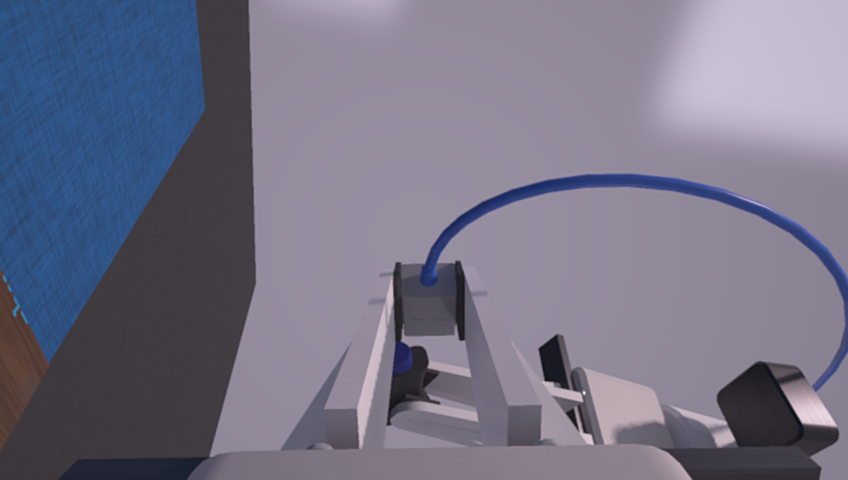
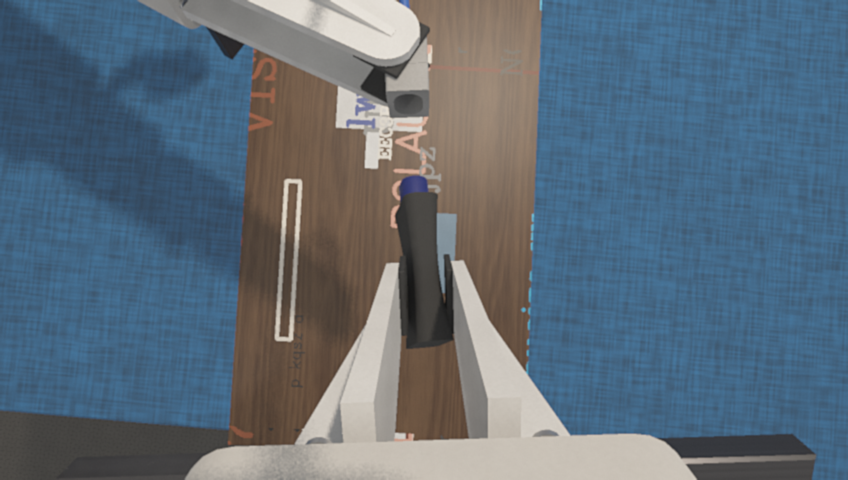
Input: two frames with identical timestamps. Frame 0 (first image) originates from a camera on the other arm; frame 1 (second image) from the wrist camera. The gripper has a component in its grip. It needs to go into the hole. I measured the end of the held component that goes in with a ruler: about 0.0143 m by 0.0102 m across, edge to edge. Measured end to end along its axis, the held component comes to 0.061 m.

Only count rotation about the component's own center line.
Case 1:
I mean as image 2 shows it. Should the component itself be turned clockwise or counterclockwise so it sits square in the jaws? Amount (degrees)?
13 degrees counterclockwise
